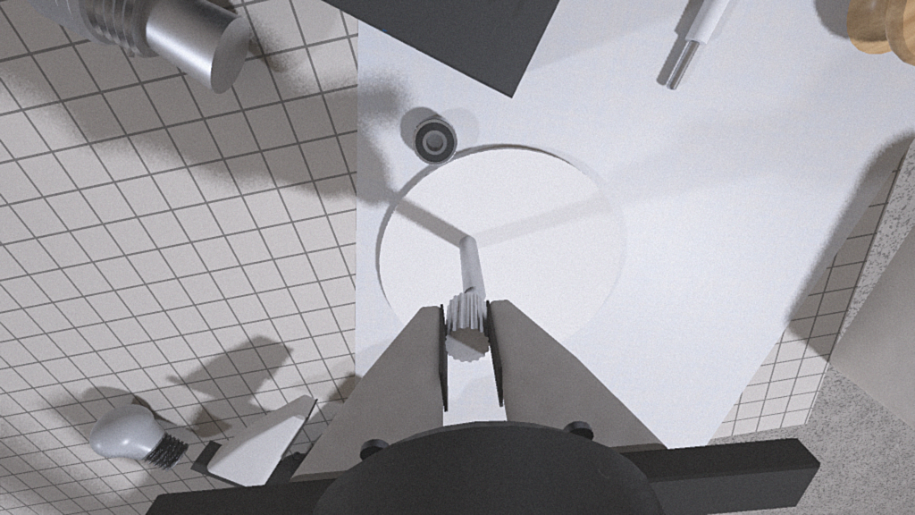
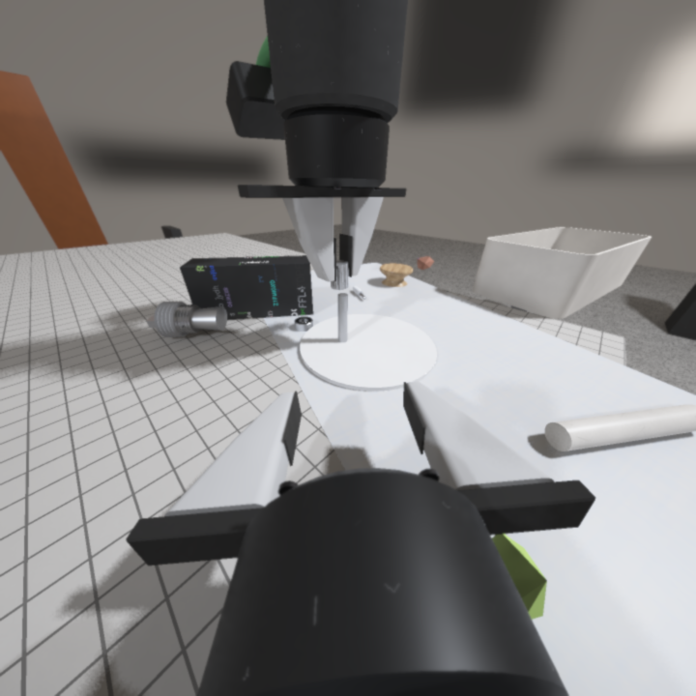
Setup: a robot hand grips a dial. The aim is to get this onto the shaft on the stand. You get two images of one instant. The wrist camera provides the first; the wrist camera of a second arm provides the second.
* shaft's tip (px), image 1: (474, 295)
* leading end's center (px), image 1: (467, 308)
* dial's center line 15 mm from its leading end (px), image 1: (467, 336)
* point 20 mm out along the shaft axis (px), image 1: (479, 330)
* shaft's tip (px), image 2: (342, 294)
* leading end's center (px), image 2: (339, 286)
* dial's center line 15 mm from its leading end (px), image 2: (338, 268)
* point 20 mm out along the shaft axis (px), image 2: (342, 270)
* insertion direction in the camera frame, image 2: [-0.02, 0.84, 0.54]
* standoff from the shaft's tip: 7.5 mm
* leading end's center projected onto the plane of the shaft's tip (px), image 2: (339, 295)
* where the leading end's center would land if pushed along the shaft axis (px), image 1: (466, 296)

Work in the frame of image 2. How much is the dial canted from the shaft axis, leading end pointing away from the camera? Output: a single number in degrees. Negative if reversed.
2.2

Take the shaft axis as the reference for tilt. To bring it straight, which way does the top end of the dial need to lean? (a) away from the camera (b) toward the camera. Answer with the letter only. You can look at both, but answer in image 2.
a

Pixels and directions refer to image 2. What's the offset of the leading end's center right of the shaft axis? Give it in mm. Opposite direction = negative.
-2.5

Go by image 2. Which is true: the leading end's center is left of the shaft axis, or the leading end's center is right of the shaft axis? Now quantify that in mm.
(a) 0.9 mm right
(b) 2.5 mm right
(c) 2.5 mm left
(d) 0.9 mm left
c

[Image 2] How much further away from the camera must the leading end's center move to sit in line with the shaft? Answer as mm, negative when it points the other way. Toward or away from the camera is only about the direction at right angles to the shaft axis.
2.1

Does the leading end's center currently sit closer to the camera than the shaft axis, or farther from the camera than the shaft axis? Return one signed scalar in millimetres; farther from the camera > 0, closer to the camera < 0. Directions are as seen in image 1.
0.0

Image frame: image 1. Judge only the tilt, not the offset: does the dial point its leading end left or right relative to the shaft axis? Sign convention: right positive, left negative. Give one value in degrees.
3.7

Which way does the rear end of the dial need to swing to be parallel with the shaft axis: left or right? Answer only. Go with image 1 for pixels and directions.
right
